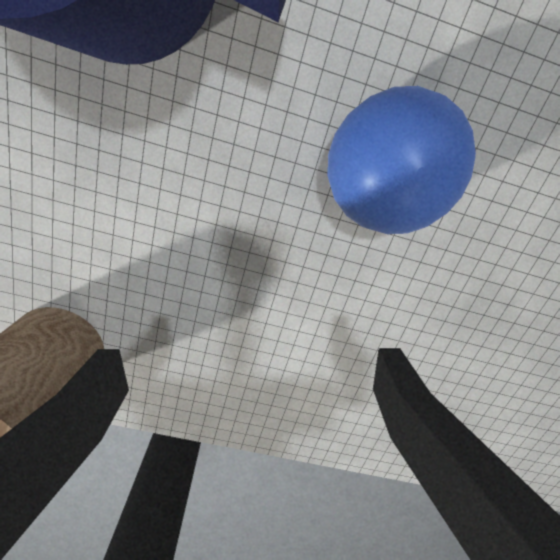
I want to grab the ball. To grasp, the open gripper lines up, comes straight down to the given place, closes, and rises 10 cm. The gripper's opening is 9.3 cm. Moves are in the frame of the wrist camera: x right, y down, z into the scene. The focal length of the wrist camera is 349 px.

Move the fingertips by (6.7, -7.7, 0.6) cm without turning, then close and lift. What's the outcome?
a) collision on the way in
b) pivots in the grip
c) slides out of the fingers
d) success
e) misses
d
